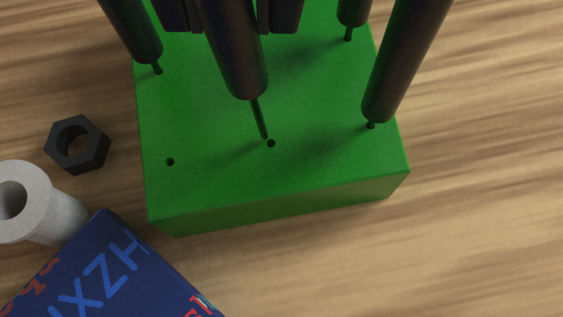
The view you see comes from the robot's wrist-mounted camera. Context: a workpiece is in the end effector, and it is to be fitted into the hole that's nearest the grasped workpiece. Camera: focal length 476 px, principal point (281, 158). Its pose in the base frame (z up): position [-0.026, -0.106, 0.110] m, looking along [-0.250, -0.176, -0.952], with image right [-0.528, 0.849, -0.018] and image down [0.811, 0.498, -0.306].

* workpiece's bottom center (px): (265, 139)
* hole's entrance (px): (270, 143)
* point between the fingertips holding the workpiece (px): (231, 21)
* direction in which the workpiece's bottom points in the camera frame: [0.08, 0.31, 0.95]
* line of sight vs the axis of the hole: 20°
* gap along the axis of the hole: 0 mm
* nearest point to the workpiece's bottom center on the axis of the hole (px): (270, 143)
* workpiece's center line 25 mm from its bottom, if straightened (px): (259, 98)
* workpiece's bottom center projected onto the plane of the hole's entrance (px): (265, 139)

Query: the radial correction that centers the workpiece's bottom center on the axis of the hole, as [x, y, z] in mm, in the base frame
[0.1, 1.6, 0.0]

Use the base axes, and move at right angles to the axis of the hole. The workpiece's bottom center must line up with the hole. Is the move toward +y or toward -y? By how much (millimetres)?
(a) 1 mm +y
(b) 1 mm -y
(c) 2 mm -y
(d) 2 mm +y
d

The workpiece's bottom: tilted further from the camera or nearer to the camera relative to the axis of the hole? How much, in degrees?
1° nearer

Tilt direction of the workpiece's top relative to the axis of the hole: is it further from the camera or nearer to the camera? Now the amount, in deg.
1° further

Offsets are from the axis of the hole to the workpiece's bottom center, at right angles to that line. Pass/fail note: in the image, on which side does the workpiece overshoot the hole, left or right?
Left

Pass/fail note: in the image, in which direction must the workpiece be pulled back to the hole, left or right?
Right

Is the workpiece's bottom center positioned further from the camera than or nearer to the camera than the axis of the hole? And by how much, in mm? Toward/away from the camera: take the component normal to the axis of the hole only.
1 mm further

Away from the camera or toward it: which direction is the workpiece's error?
Away from the camera.
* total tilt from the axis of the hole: 3°
